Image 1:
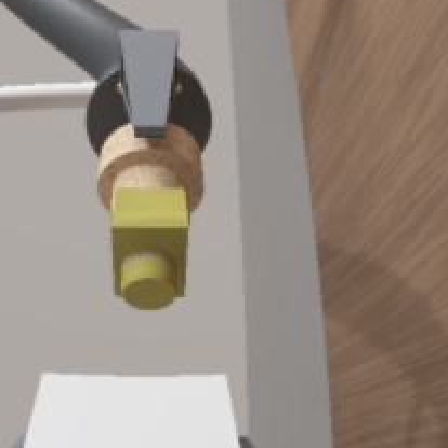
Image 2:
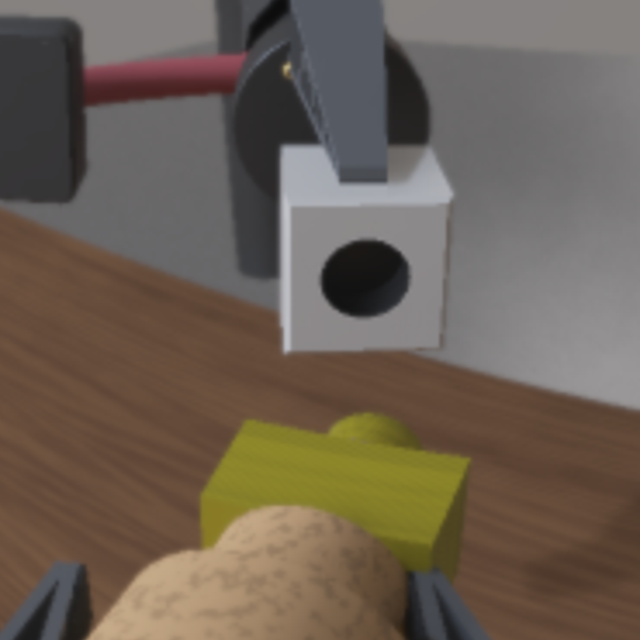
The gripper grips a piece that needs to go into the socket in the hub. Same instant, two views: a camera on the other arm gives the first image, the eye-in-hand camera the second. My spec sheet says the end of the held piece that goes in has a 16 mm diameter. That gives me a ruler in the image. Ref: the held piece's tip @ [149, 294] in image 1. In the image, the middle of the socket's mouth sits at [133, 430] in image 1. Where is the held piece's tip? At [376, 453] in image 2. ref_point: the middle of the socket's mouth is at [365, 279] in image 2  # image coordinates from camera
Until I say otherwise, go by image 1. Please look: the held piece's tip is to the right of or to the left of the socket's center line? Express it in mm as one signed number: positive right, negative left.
3.4

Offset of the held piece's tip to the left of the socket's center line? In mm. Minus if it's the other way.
-3.4

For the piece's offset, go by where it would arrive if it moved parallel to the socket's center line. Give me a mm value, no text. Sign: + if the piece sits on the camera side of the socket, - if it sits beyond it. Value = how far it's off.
3.3

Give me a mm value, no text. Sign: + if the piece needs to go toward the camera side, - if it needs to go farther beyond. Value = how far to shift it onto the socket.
-3.3

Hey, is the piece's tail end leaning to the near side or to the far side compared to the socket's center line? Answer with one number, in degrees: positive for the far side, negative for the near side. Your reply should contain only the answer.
-21

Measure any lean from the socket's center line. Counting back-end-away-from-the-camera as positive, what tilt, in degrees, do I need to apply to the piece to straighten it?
21 degrees

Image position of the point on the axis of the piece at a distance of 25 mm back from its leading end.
[150, 235]

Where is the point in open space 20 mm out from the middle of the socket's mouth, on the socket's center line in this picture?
[135, 377]

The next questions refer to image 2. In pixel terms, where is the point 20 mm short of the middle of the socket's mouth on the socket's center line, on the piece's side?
[375, 325]

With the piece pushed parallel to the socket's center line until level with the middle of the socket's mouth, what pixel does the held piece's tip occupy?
[348, 294]

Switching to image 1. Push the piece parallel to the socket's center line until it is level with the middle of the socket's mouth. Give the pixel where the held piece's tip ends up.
[150, 419]

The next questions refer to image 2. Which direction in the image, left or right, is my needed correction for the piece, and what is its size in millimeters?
Right, 3.9 mm
